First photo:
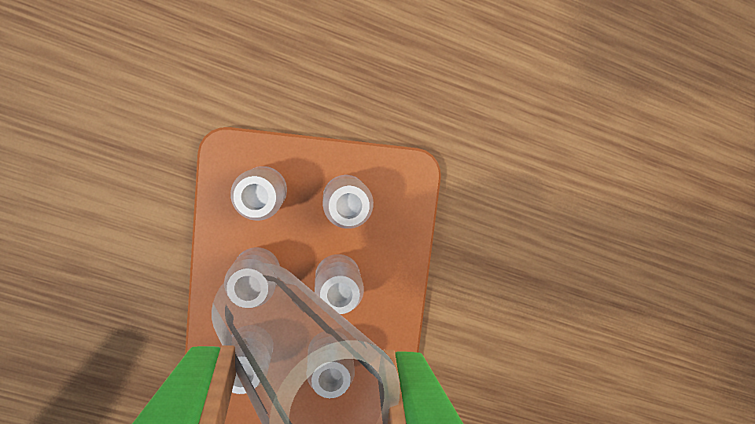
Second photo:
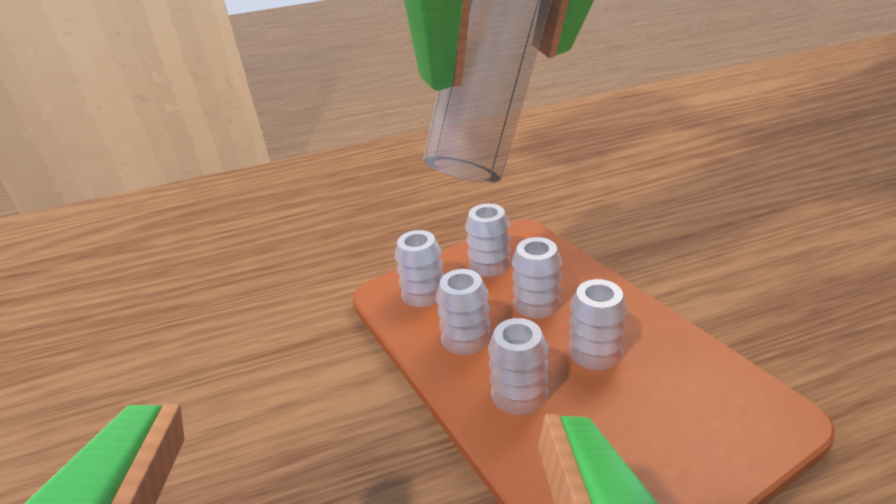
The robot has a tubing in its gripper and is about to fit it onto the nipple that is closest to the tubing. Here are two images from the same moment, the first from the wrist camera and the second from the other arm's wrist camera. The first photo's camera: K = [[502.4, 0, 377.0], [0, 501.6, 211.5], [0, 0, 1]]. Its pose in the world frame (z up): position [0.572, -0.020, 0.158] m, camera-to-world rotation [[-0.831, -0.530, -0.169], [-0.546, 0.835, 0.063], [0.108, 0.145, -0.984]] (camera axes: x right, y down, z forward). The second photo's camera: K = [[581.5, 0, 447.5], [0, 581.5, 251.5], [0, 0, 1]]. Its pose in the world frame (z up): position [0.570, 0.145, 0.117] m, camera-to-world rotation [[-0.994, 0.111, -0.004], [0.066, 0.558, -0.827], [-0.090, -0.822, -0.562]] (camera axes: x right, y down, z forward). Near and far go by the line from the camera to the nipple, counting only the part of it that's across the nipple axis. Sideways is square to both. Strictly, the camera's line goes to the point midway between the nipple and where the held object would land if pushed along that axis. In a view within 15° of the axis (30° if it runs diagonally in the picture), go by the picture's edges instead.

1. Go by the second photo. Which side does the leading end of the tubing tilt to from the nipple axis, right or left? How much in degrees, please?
Left, 19°
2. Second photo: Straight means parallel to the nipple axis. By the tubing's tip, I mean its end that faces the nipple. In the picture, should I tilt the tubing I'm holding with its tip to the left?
No
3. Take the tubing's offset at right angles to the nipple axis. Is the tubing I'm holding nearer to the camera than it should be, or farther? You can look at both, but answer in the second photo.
It's farther than it should be.
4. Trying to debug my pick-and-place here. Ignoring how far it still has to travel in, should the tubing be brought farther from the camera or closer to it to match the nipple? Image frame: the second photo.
Closer
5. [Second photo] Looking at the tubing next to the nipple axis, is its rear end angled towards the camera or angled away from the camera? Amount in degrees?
Away, 11°
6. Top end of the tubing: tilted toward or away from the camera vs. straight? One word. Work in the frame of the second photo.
away
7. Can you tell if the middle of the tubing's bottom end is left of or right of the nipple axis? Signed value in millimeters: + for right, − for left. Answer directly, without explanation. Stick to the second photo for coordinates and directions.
3.0
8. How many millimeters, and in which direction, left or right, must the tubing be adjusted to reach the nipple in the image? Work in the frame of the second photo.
3.0 mm, left
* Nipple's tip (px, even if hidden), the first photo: (247,288)
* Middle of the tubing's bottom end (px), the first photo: (259,307)
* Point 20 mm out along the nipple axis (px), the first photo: (234,314)
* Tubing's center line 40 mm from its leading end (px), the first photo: (332,399)
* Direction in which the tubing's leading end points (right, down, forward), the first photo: [-0.47, -0.16, 0.87]
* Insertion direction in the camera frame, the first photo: [-0.11, -0.14, 0.98]
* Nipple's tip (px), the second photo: (460,281)
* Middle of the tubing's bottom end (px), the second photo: (462,169)
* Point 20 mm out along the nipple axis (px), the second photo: (454,215)
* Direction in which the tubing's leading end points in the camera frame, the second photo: [-0.23, 0.90, 0.38]
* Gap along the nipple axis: 28.5 mm
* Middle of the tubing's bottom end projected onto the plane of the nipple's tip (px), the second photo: (470,264)
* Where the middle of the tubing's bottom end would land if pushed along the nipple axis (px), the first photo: (272,272)
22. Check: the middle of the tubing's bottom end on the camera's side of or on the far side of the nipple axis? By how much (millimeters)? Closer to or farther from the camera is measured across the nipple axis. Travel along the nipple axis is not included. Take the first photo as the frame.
Camera's side, 6.5 mm
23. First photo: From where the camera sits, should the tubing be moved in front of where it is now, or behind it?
behind
